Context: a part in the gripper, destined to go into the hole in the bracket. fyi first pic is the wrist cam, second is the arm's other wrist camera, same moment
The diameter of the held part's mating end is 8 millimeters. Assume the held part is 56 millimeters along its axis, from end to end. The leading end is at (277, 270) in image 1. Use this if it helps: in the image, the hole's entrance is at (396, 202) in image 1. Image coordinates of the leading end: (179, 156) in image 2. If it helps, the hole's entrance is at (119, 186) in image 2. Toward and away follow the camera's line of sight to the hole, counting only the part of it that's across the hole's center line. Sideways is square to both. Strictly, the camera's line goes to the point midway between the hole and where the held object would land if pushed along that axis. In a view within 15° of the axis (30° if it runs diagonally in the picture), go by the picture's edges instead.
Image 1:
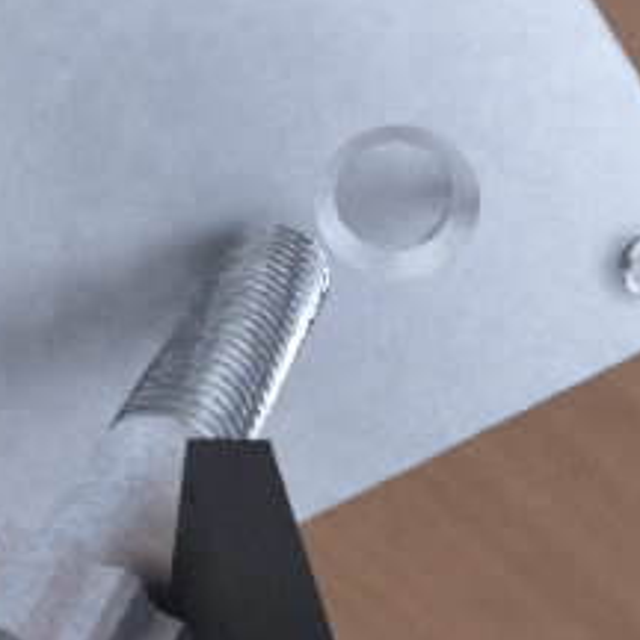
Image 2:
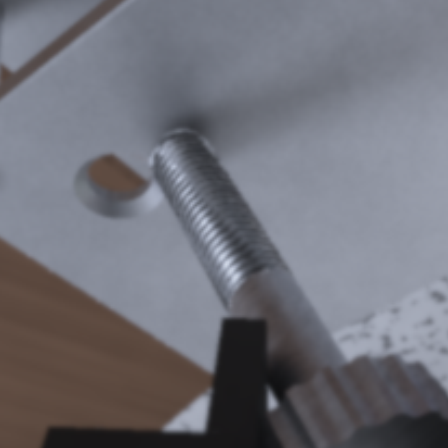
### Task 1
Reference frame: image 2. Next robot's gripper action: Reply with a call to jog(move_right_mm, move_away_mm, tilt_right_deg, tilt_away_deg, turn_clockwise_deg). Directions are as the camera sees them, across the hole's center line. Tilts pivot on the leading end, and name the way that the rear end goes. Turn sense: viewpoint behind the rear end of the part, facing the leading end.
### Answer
jog(-7.6, 6.2, -15, 12, 0)
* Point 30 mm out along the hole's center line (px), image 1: (471, 330)
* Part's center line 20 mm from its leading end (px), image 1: (202, 399)
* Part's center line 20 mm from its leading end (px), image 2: (234, 249)
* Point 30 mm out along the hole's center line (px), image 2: (123, 381)
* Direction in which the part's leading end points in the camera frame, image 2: [-0.36, -0.67, 0.65]
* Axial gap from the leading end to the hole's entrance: 1 mm
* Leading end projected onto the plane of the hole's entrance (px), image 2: (178, 149)
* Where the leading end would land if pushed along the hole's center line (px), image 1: (276, 265)
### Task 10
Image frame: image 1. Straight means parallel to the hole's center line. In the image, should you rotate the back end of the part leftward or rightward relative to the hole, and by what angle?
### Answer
Rightward, 19°
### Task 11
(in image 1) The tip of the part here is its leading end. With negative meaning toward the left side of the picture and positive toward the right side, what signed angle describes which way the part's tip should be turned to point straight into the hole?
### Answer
-19°
